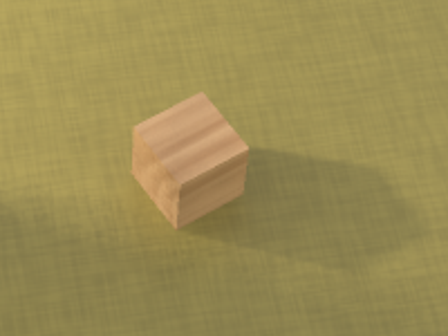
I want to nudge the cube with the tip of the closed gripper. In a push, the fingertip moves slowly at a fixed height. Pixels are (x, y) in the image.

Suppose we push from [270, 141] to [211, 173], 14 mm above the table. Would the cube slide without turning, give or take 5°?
No.

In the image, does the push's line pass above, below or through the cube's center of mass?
Below it

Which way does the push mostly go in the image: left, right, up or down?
left
